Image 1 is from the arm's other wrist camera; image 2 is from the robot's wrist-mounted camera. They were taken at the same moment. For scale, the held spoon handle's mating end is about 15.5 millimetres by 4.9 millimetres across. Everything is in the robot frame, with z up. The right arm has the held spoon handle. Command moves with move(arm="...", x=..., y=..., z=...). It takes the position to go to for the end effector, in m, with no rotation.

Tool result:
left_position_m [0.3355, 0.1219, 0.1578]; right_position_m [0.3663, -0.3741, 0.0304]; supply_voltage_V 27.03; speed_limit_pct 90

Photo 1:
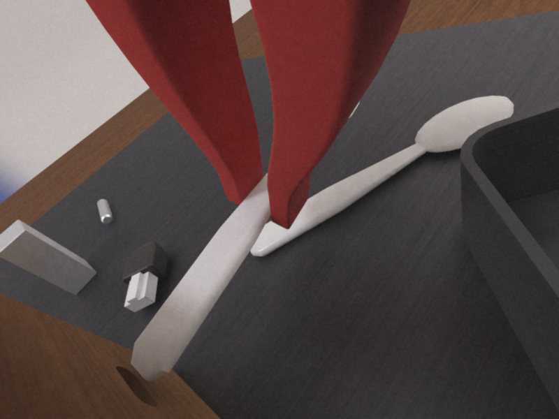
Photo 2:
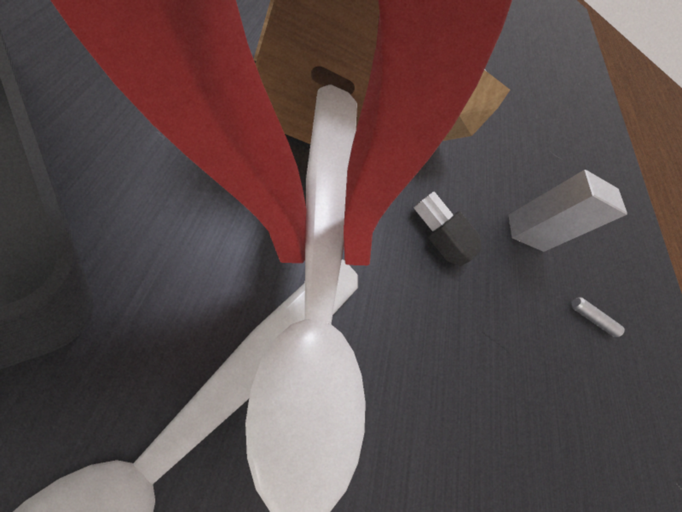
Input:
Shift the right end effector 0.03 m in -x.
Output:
move(arm="right", x=0.3363, y=-0.3741, z=0.0304)
